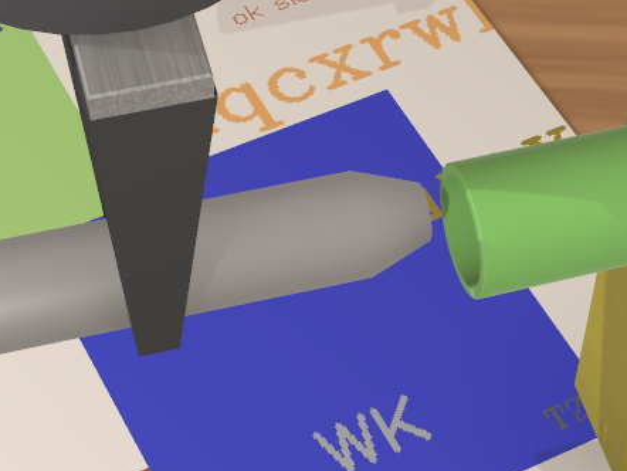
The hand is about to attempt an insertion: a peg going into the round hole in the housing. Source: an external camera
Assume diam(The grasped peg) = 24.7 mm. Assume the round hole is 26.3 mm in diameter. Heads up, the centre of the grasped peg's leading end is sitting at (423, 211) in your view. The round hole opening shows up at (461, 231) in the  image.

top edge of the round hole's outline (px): (448, 174)
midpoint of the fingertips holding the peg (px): (142, 284)
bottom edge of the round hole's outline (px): (473, 288)
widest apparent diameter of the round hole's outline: 116 px
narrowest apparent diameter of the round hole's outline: 28 px
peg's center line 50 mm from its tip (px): (208, 255)
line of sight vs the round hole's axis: 76.0 degrees
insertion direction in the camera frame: [0.96, -0.21, 0.18]
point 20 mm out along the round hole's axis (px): (376, 250)
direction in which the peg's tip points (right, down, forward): [0.97, -0.20, 0.16]
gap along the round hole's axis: 6 mm
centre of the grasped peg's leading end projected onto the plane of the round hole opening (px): (450, 206)
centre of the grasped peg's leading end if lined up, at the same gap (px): (433, 237)
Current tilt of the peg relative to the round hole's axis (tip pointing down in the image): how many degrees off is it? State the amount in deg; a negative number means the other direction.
0.8
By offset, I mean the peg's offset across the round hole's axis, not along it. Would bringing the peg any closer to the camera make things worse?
No
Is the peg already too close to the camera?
No
